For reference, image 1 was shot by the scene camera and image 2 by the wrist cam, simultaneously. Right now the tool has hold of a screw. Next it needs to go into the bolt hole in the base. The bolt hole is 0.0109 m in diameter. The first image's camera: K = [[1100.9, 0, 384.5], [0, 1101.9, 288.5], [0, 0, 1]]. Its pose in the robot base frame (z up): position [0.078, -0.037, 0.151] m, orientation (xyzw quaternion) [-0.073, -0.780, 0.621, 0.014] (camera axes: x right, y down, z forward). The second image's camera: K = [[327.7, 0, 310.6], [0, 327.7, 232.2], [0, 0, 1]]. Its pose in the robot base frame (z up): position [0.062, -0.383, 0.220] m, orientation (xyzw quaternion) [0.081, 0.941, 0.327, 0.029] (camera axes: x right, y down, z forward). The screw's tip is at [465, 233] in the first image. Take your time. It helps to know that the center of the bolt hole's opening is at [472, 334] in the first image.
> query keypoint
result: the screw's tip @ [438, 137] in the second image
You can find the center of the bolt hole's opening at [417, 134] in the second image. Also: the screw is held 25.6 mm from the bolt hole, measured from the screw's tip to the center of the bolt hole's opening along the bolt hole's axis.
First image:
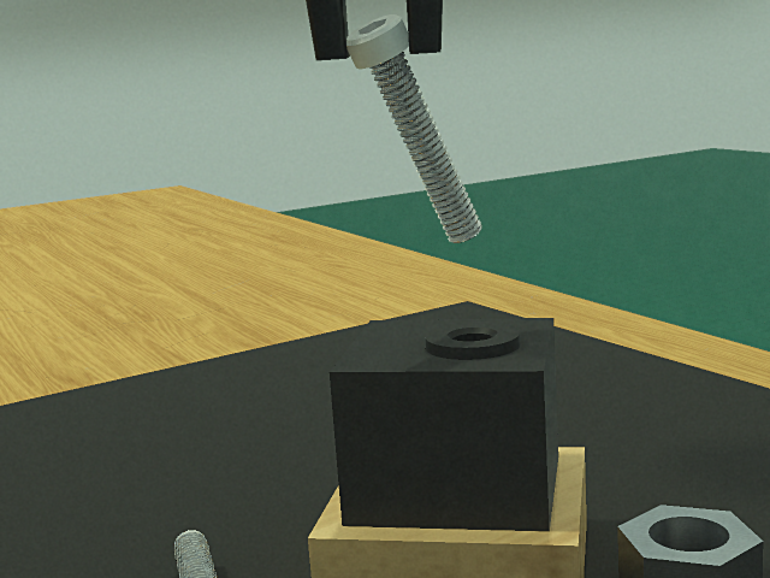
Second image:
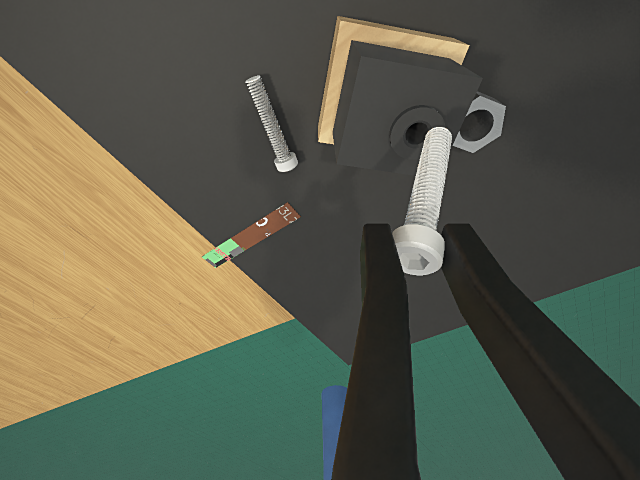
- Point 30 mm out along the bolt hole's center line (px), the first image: [466, 223]
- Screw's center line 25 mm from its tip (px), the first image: [429, 154]
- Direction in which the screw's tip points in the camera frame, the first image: [0.41, 0.81, 0.41]
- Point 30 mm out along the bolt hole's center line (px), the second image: [436, 163]
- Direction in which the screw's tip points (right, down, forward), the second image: [0.34, -0.75, 0.57]
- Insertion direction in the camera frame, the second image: [0.00, -0.62, 0.78]
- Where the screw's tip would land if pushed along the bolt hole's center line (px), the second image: [421, 115]
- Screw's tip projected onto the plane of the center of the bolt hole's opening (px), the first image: [470, 325]
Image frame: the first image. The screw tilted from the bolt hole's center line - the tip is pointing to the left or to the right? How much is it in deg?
19.6 deg right
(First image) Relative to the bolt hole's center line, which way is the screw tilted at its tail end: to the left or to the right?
Left
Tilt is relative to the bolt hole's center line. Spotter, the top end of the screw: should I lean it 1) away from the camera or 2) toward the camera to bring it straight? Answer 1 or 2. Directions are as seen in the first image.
1
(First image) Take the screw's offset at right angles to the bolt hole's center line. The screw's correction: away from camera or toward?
Toward the camera.
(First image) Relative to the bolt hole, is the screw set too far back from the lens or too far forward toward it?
Too far back from the lens, 9 mm.
